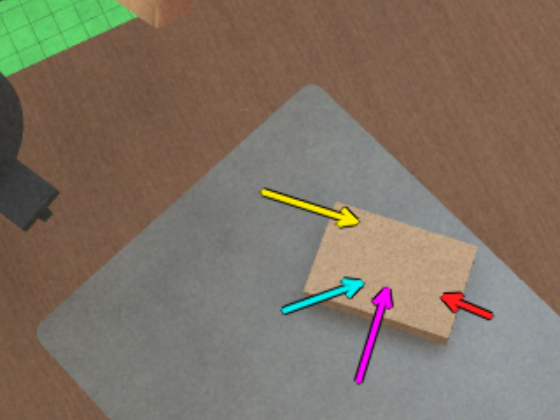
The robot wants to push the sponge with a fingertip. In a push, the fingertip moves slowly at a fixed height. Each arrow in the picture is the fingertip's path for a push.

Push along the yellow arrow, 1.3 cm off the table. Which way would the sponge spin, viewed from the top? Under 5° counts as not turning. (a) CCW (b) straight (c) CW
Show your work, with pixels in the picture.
The push goes from [263, 192] to [355, 221].
In the picture, it goes mostly right.
The center of mass is at [391, 273].
The push's line passes above the center of mass.
Pushing right, above the center of mass, turns it clockwise.
Answer: c
